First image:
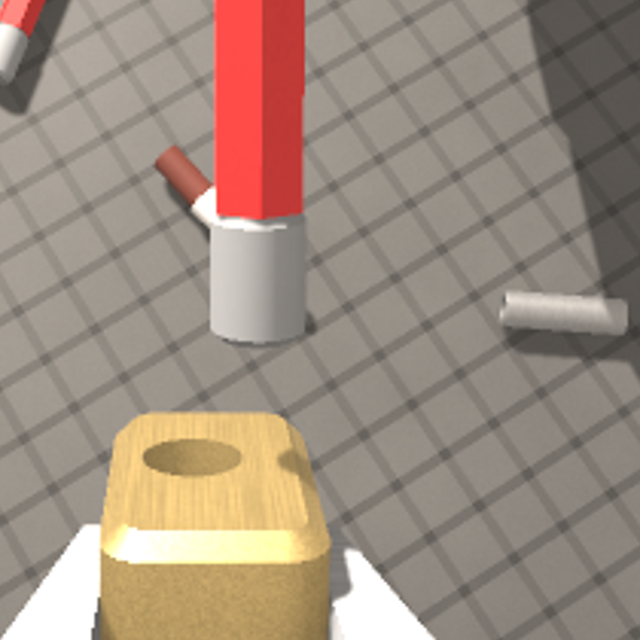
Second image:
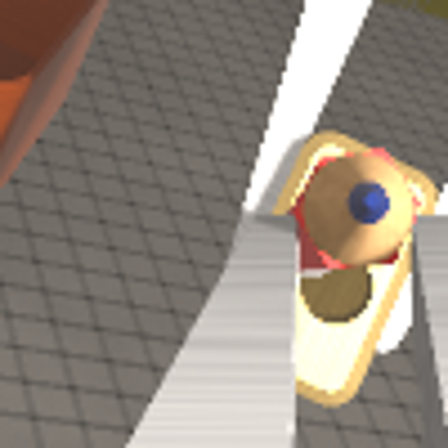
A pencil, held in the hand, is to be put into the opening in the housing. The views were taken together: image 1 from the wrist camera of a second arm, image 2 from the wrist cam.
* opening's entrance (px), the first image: (192, 456)
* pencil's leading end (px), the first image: (257, 336)
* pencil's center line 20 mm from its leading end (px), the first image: (258, 139)
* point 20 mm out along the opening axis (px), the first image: (192, 273)
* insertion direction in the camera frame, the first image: [0.00, 0.98, 0.19]
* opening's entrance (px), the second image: (336, 286)
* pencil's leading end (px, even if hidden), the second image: (308, 240)
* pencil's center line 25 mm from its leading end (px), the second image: (315, 236)
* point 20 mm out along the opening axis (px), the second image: (339, 291)
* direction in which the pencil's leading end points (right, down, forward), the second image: [-0.03, 0.27, 0.96]
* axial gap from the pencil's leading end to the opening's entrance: 14 mm
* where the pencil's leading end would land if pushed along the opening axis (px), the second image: (308, 239)
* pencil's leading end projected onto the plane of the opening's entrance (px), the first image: (256, 472)
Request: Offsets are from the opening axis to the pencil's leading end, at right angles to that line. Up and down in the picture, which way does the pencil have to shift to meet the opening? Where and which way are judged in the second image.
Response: Down
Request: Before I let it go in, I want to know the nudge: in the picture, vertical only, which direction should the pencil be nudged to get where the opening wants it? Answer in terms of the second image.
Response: Down
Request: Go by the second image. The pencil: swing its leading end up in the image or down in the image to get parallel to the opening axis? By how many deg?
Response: 2° up
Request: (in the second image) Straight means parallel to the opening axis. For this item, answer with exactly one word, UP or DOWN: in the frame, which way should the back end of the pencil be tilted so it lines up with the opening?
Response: DOWN
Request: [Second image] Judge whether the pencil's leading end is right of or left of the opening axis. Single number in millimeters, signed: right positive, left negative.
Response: -4
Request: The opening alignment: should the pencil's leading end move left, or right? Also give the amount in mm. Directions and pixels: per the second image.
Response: 4 mm right
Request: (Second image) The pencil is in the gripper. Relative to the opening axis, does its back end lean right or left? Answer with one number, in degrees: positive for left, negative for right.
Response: -1
